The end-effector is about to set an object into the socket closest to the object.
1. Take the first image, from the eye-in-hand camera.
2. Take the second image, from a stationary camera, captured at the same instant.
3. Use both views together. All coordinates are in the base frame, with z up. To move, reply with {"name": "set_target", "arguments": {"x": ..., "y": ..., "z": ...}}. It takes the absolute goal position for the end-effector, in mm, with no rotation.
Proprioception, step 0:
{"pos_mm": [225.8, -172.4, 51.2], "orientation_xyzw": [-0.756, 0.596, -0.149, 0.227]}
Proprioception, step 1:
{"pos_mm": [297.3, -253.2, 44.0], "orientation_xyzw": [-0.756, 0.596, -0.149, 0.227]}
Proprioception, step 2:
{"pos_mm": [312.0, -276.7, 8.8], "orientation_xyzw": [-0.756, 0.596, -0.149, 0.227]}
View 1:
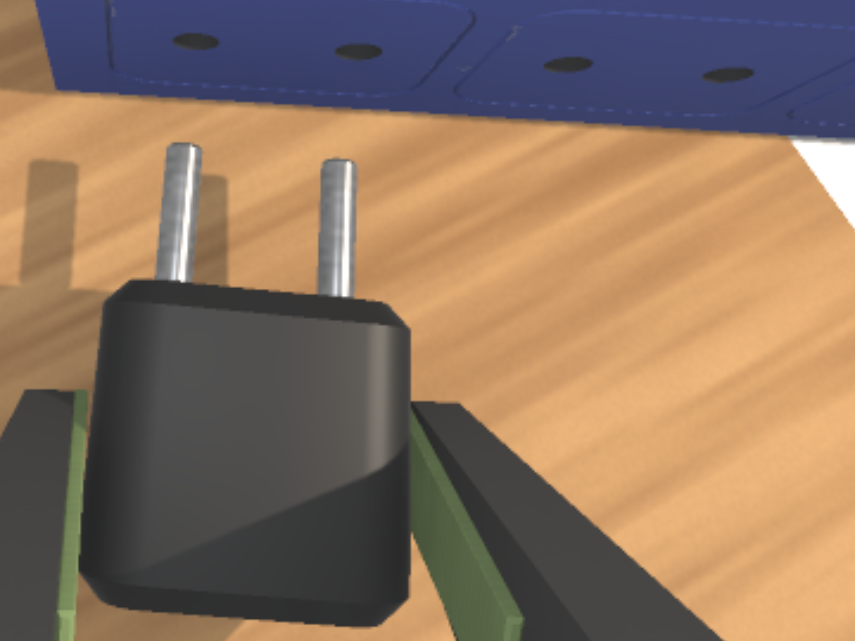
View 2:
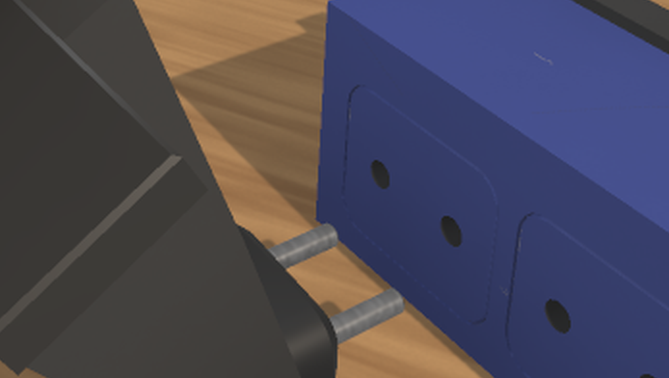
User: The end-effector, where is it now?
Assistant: [312.0, -276.7, 8.8]
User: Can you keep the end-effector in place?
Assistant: {"name": "set_target", "arguments": {"x": 312.0, "y": -276.7, "z": 8.8}}
